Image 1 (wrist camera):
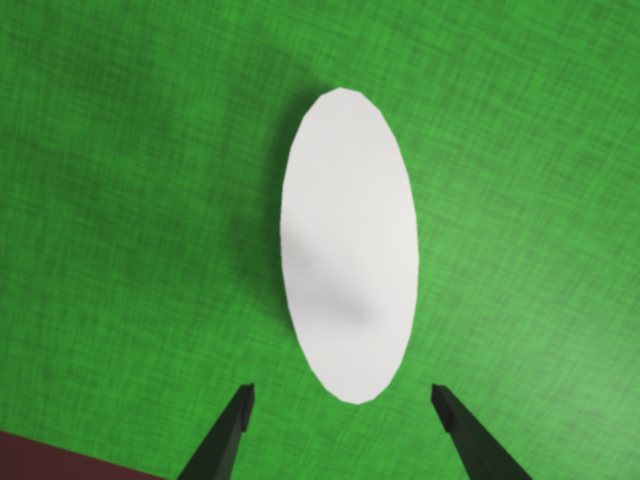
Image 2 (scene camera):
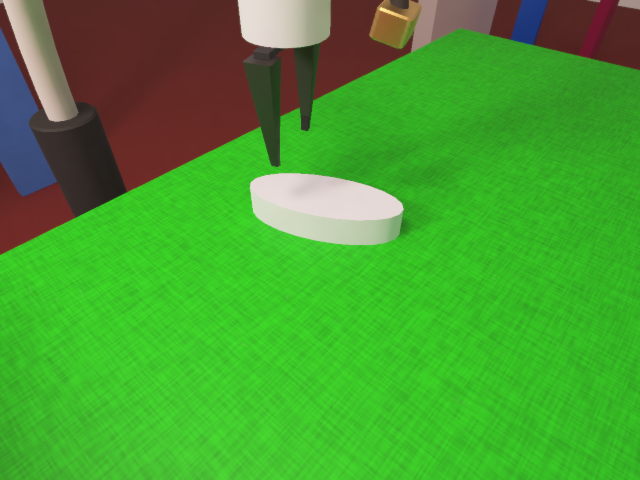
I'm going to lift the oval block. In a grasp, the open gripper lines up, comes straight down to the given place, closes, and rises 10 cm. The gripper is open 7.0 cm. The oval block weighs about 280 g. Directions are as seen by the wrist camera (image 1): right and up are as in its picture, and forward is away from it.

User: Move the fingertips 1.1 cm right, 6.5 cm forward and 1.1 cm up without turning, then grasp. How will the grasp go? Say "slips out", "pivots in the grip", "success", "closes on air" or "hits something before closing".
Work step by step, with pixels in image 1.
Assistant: Open fingertips: (294, 321) and (411, 321)
Their height above the table: 1.4 cm
Way in: clear.
The fingers overlap it by 1.9 cm from their tips.
Width at the pads: 6.1 cm
Once gripped, the pads press on it about 15° from head-on.
Weight: about 280 g
Center of mass: (347, 254), 4.3 cm horizontally from the middle of where it's gripped
The pads can hold that.
Answer: success

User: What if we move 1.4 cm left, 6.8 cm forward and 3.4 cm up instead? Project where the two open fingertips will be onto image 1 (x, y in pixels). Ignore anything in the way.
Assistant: (253, 282) and (368, 283)
